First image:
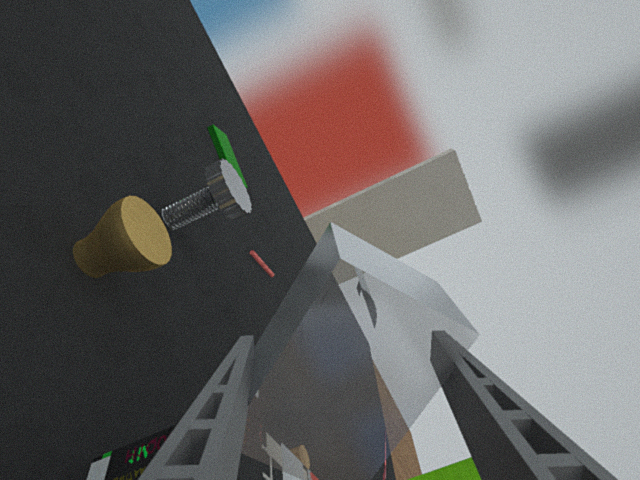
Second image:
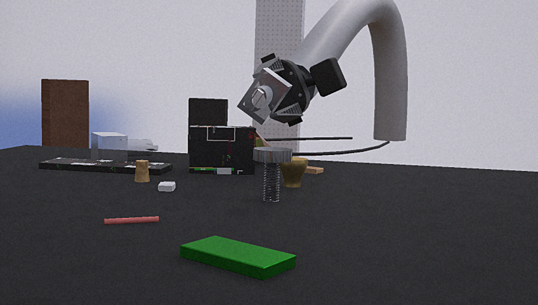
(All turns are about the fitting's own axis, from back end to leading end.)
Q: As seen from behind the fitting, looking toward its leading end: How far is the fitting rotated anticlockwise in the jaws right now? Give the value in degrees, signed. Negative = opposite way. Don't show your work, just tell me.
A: -31
